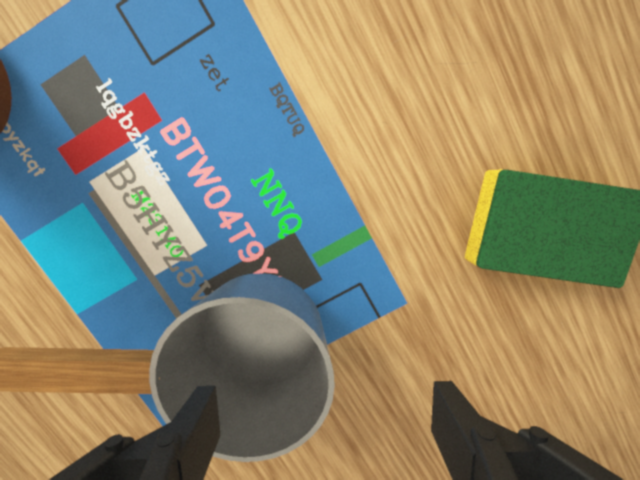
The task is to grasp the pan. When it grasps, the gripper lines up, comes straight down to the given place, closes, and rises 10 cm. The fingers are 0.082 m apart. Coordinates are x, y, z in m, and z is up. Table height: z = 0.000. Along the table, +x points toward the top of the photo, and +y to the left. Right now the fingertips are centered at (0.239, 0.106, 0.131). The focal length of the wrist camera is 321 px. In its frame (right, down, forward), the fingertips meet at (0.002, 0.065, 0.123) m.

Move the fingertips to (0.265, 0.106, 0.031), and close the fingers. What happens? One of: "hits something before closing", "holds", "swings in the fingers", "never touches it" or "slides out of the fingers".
hits something before closing
